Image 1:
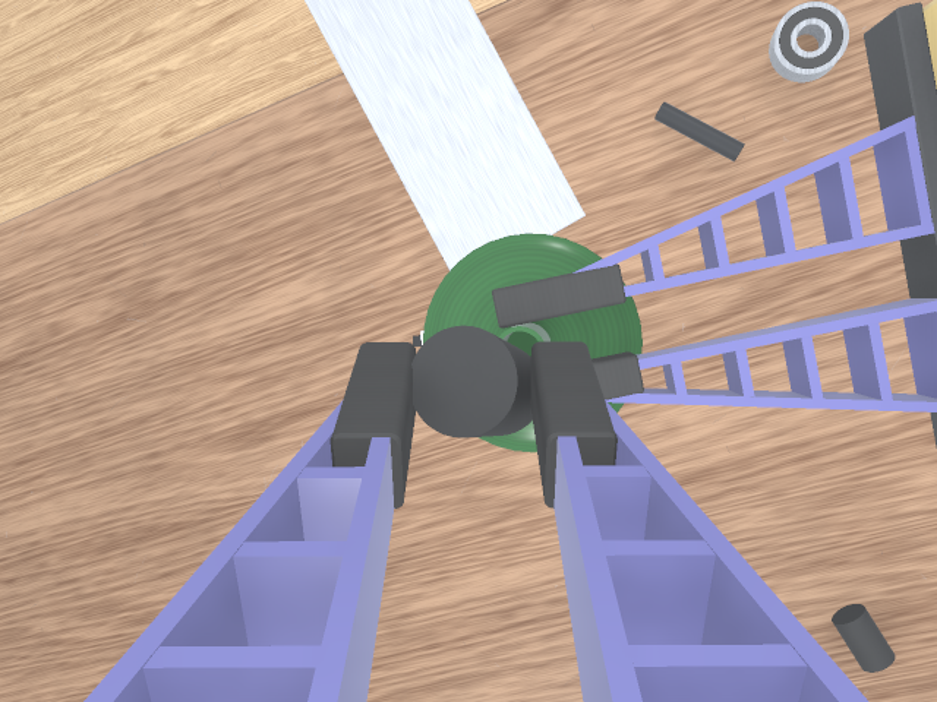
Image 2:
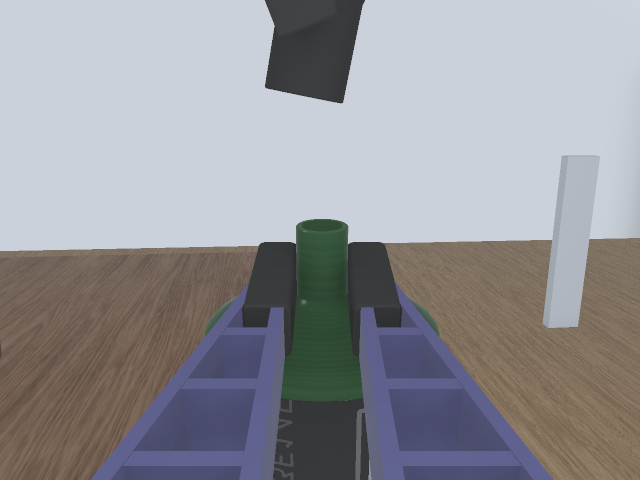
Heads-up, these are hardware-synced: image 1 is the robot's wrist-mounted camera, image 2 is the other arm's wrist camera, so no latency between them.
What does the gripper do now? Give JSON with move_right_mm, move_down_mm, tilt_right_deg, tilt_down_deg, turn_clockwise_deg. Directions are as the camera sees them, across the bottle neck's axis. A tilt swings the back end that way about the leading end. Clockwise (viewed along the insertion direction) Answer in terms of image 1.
{"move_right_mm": 0.9, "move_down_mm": -4.5, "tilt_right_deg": 4, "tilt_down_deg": 10, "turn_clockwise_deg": 0}
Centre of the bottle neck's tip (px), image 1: (519, 353)
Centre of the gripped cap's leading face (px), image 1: (498, 389)
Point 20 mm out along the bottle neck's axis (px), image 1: (509, 361)
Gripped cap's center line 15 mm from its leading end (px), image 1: (481, 385)
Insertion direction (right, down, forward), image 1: [0.17, -0.09, 0.98]
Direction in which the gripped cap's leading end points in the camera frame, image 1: [0.24, 0.09, 0.97]
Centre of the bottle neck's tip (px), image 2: (322, 225)
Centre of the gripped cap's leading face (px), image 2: (303, 95)
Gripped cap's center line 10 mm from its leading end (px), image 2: (312, 51)
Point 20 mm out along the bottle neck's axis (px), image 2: (322, 144)
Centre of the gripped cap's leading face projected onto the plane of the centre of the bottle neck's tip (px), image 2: (305, 223)
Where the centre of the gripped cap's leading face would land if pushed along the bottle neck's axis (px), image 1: (515, 371)
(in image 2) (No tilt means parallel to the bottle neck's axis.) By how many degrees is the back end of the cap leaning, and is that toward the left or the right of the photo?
11°, toward the right.
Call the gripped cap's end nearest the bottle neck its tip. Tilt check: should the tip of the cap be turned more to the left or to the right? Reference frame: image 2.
right
